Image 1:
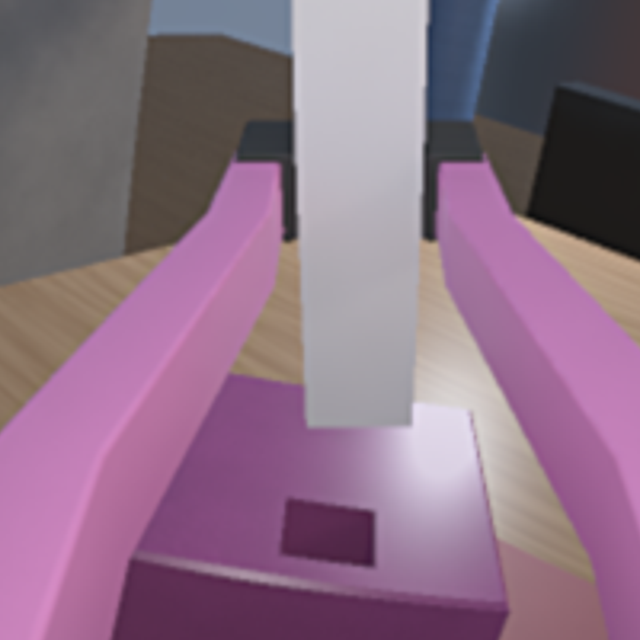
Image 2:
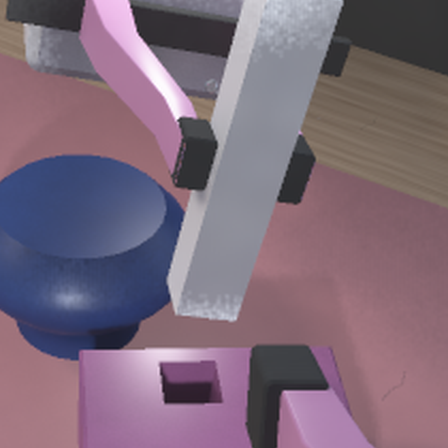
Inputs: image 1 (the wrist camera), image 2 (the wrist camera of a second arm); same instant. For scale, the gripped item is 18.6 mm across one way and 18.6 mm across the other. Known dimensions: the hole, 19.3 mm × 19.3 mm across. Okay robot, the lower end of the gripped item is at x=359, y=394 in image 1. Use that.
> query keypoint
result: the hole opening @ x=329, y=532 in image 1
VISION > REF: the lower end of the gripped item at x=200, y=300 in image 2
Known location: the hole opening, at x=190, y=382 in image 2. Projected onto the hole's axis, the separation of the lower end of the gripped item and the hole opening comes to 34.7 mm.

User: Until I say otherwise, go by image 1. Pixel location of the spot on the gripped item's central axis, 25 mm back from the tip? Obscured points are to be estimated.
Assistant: x=359, y=279

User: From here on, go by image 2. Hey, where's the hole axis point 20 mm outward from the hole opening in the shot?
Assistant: x=196, y=338

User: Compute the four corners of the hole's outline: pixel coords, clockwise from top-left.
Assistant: x=158, y=361, x=215, y=360, x=223, y=403, x=164, y=404

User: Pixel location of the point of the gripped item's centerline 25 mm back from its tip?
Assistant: x=222, y=228

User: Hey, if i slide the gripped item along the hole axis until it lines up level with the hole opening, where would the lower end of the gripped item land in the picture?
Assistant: x=189, y=378

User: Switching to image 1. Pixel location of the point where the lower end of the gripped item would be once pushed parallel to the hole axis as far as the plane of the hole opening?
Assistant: x=329, y=536

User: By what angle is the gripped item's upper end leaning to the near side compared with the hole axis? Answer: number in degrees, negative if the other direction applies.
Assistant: 10

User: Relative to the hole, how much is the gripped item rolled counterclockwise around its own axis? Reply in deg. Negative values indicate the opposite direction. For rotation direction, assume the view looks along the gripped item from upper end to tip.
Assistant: 1

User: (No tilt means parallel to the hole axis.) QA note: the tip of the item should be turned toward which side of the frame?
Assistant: Left
